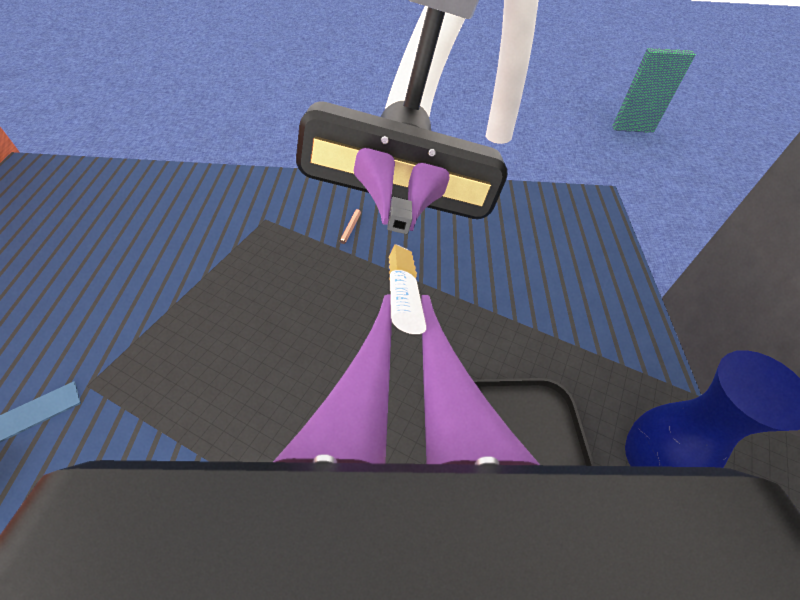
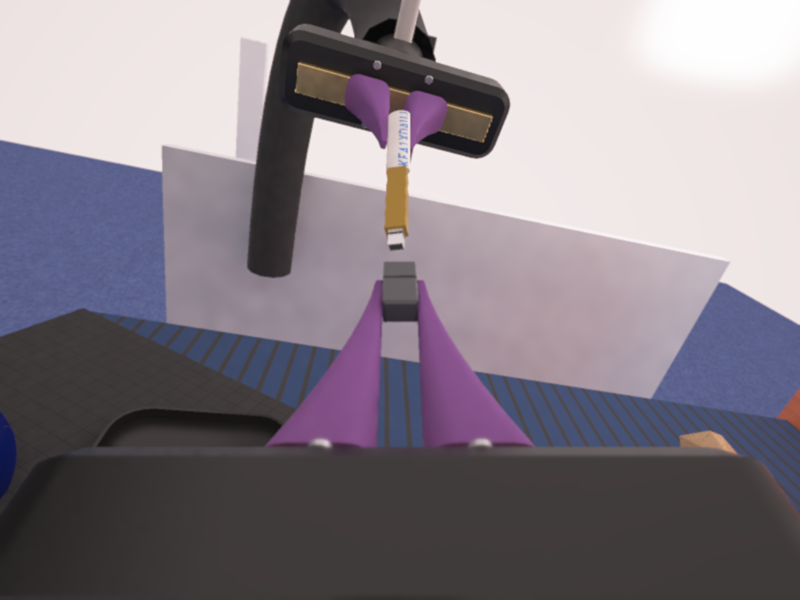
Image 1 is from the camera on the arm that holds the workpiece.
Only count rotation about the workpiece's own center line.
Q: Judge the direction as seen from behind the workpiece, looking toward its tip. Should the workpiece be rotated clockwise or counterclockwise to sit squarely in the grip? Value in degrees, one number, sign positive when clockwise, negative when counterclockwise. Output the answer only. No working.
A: -25
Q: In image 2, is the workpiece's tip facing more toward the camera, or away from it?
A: Toward
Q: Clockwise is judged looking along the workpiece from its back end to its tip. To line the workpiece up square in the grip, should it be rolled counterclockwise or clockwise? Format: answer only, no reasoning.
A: Counterclockwise
